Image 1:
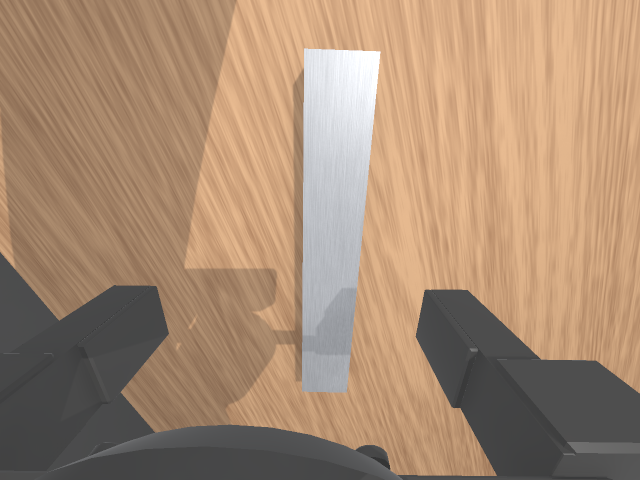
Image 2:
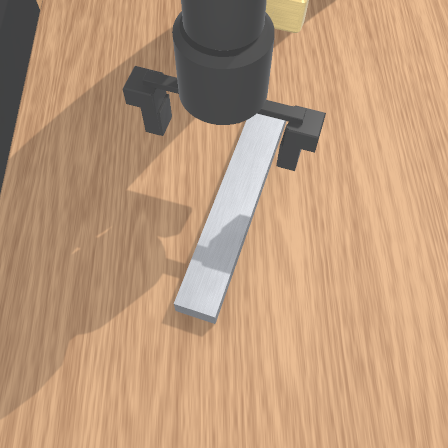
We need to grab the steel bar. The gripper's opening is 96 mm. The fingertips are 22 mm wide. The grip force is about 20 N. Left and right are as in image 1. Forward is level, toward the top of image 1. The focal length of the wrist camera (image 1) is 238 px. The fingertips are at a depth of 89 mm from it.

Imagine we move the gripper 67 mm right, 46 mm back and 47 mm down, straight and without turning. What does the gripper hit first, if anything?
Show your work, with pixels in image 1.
Path of the gripper's tip: [291, 312] to [410, 324]
Height above the table: 82 mm to 35 mm
Nothing is in the way.
Answer: Nothing
